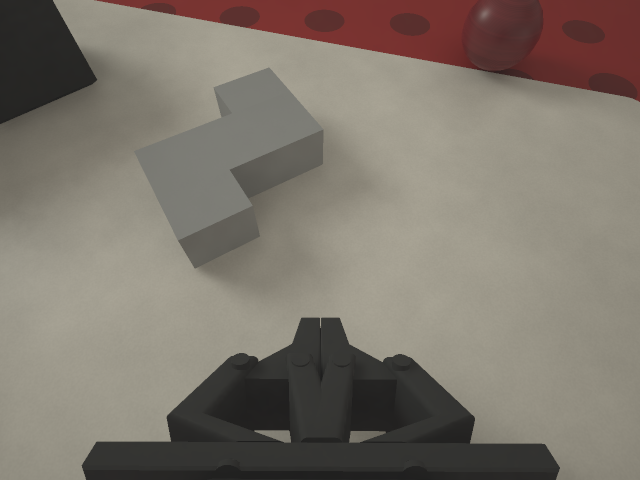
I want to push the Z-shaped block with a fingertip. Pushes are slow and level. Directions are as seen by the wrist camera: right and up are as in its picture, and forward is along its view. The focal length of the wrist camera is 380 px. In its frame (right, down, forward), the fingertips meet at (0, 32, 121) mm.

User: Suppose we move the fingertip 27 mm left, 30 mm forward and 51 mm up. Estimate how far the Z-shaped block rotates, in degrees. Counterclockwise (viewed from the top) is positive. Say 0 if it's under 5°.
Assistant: 0
